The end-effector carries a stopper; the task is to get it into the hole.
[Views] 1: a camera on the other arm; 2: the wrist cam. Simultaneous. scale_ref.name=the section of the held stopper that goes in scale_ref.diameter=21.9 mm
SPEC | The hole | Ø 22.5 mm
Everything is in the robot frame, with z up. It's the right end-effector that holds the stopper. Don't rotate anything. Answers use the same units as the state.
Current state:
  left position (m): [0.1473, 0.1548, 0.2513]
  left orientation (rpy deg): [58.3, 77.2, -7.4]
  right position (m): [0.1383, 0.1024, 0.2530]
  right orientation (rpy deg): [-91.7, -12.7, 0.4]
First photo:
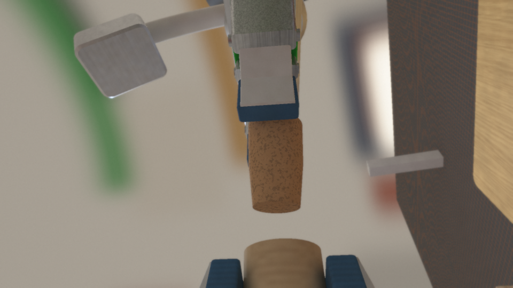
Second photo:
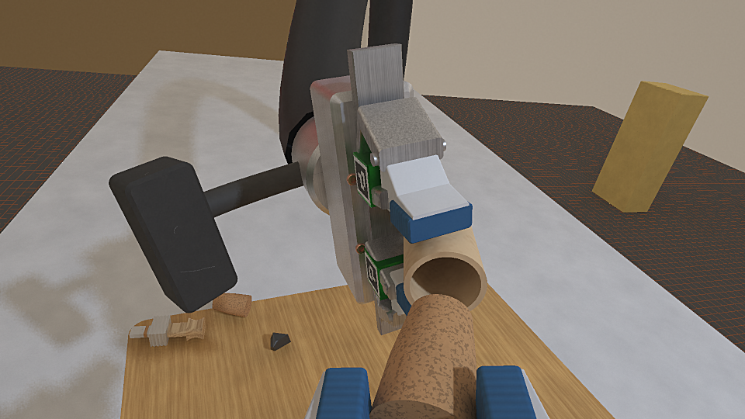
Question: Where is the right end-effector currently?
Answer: [0.1383, 0.1024, 0.2530]
